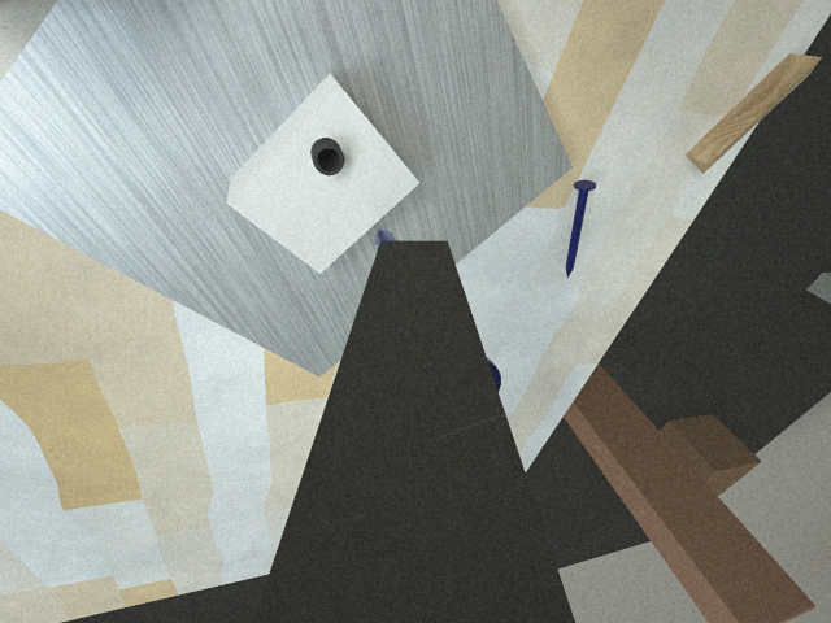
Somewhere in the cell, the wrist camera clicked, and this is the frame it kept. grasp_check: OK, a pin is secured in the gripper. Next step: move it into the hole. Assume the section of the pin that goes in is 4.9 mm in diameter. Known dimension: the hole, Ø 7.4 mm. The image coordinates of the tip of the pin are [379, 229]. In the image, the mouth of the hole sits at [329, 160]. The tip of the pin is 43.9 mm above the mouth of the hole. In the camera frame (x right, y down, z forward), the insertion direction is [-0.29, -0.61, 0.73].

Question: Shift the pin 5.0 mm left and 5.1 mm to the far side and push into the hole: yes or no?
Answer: No. That move goes the wrong way. Tilt the pin's back end 7° to the far side, pivoting on its leading end. Move the pin 5.0 mm left and 5.1 mm to the near side. Then guide it straight in.
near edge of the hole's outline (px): [323, 149]
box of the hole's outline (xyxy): [317, 148, 340, 171]
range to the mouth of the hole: 13.9 cm
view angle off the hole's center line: 19°
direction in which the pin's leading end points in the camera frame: [-0.25, -0.53, 0.81]
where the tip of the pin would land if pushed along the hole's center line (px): [349, 168]
